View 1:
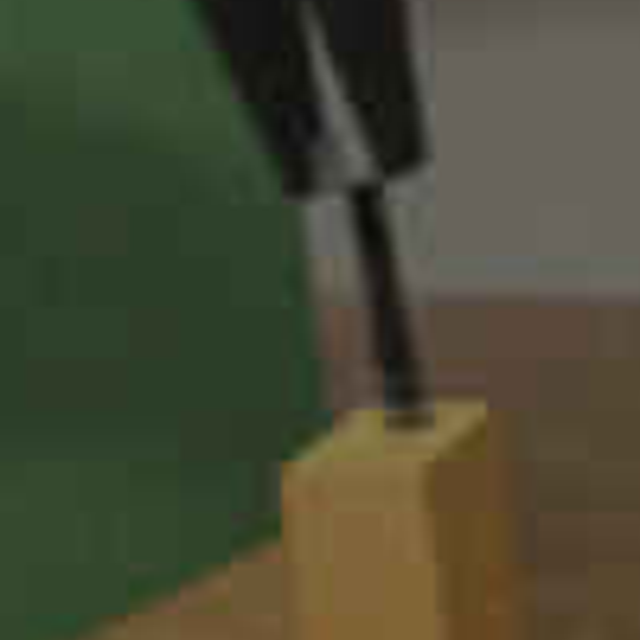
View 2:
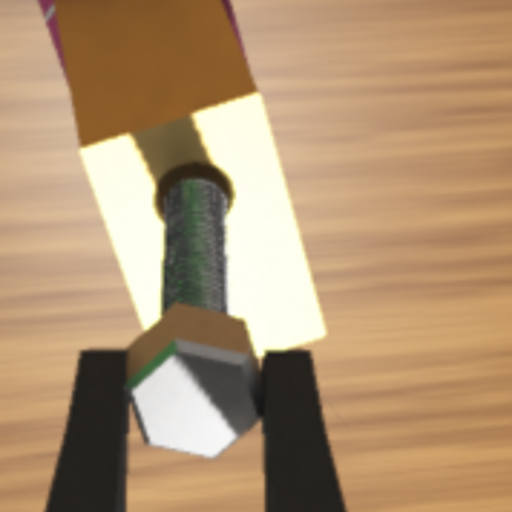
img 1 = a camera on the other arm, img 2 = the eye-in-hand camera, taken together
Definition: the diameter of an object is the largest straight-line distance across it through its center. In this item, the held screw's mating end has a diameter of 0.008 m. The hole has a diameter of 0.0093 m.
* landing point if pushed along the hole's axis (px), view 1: (407, 422)

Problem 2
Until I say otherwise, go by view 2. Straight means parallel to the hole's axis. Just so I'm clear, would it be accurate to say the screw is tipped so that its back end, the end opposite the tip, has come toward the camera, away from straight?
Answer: Yes

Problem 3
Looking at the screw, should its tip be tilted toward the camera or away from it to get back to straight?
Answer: toward
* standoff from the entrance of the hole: 2.0 mm
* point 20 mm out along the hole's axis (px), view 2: (220, 287)
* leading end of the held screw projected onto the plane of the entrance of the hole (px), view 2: (193, 197)
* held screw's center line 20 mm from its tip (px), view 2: (195, 284)
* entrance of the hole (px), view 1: (408, 422)
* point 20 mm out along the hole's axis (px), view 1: (393, 298)
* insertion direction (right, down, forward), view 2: [-0.15, -0.54, 0.83]

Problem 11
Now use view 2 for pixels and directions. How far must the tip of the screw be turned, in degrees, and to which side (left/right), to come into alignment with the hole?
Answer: 7.0 degrees, left

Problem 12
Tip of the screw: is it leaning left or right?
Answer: Right.
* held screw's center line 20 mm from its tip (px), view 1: (382, 285)
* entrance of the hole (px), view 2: (194, 197)
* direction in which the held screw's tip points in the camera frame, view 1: [0.18, 0.97, 0.15]
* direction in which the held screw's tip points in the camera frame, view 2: [0.00, -0.47, 0.88]
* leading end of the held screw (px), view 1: (405, 410)
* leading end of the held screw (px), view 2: (195, 206)

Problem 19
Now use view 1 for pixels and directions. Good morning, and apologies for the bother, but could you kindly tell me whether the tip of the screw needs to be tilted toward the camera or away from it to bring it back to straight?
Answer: Away

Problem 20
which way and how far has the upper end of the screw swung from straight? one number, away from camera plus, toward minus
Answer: +9.3°
